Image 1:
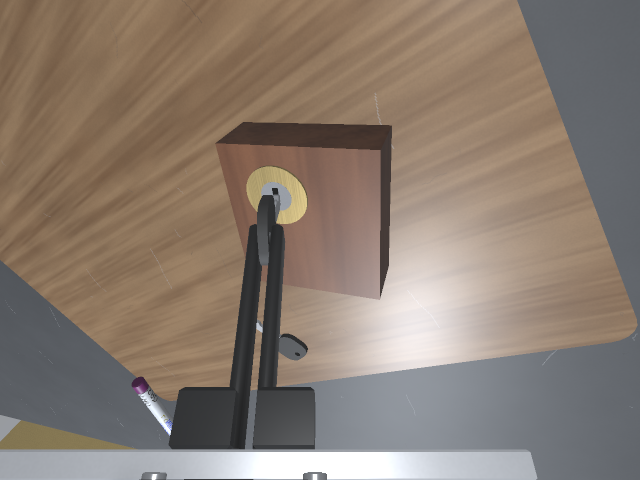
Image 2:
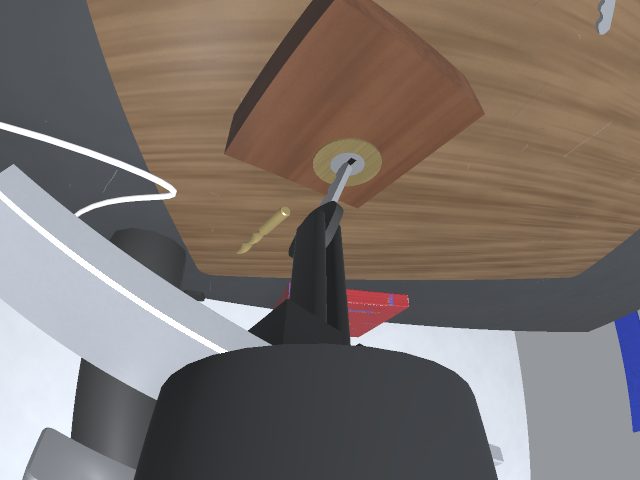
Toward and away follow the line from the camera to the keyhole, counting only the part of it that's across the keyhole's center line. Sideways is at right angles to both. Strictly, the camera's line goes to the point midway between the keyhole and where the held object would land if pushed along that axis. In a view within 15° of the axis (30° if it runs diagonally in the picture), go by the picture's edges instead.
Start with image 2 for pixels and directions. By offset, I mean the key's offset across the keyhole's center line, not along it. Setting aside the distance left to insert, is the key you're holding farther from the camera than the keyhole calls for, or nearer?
Nearer
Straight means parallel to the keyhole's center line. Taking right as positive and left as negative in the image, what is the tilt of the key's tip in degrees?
22°
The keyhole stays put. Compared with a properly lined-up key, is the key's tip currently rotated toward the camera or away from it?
The tip is rotated 4° away from the camera.
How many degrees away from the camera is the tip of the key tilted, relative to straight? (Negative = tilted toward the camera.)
4°
